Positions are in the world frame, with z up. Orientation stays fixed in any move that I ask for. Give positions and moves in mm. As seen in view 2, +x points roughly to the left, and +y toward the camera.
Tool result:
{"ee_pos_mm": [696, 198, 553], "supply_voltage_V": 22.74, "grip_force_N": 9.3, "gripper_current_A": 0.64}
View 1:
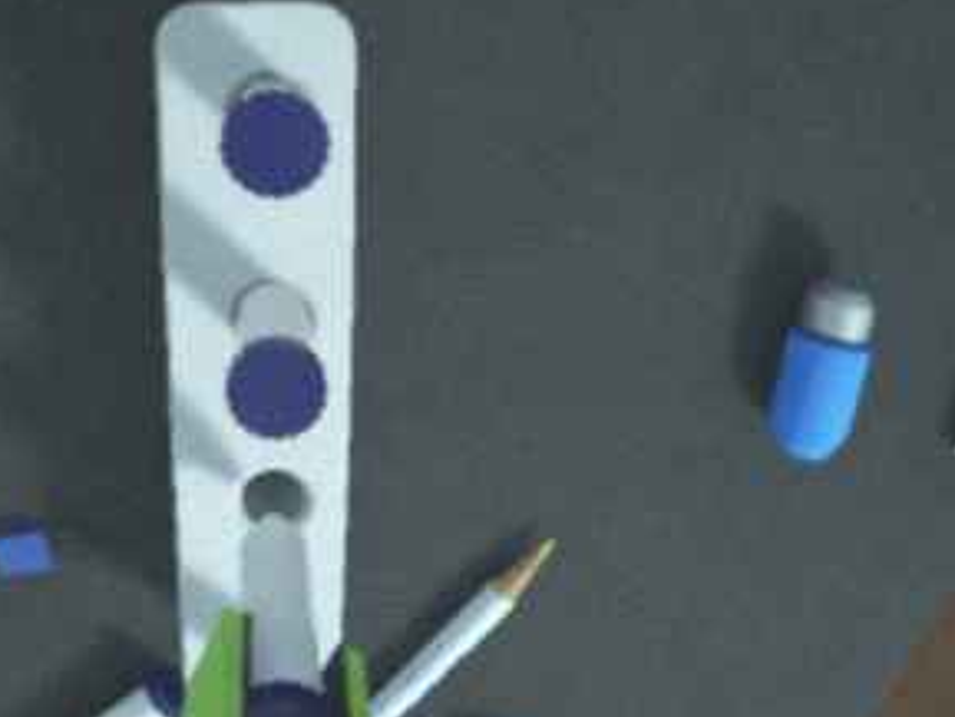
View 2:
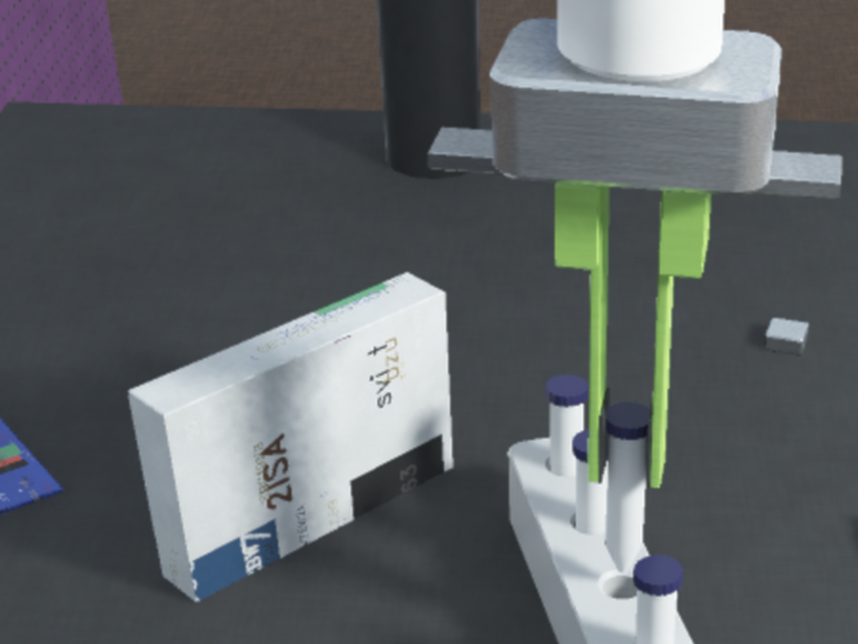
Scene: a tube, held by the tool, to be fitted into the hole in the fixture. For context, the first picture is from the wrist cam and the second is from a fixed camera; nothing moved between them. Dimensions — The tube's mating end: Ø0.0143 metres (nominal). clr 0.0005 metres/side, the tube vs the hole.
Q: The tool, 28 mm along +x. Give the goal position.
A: [724, 198, 553]
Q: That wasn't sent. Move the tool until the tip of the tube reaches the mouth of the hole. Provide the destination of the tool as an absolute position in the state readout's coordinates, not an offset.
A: [696, 198, 545]
